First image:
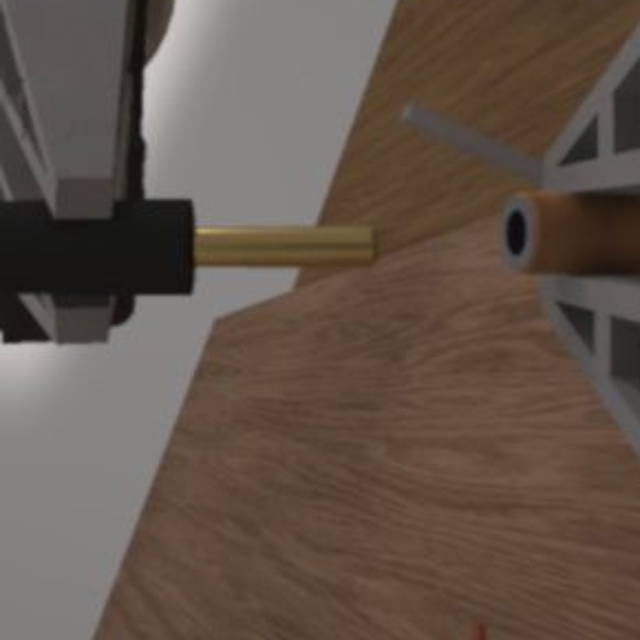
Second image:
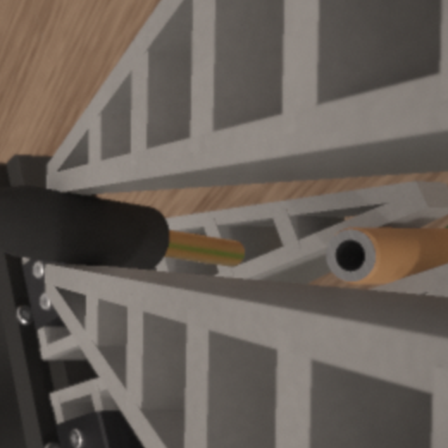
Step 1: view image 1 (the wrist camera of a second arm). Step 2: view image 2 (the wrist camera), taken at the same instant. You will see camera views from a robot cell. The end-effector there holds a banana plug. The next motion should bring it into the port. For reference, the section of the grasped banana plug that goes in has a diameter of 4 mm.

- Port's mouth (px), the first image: (516, 232)
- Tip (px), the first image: (377, 246)
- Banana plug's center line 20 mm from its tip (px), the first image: (170, 247)
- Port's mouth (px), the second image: (350, 255)
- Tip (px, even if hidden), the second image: (234, 254)
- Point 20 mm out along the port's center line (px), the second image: (226, 254)
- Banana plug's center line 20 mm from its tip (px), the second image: (129, 237)
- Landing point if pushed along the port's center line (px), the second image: (326, 254)
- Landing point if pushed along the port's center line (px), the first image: (532, 249)
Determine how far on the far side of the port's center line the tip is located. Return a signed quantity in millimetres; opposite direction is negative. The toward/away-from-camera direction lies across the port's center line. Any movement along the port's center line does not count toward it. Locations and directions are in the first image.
-3
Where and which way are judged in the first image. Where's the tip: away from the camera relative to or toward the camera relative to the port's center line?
Toward
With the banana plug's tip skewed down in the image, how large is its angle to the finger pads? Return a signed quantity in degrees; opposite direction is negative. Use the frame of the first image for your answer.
-7
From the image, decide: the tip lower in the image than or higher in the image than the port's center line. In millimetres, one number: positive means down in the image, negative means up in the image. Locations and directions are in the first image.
+2
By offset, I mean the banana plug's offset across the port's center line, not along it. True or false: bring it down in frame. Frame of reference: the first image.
False
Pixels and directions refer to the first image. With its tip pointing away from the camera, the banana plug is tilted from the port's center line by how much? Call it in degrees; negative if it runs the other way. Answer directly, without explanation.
-13
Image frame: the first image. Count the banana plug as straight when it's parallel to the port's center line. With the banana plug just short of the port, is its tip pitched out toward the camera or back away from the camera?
Out toward the camera
